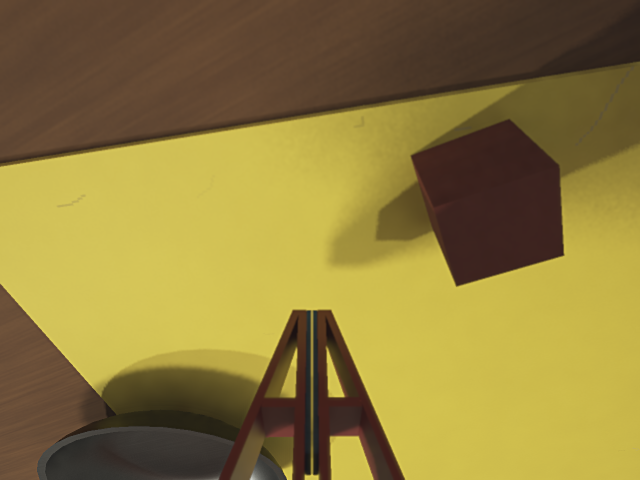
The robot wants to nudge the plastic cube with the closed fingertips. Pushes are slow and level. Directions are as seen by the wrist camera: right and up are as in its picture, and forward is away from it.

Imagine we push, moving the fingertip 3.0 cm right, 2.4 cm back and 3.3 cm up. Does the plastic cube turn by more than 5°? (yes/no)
yes

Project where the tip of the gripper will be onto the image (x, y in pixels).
[453, 189]

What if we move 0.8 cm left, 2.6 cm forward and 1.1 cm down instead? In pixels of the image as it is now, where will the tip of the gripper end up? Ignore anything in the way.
[290, 338]
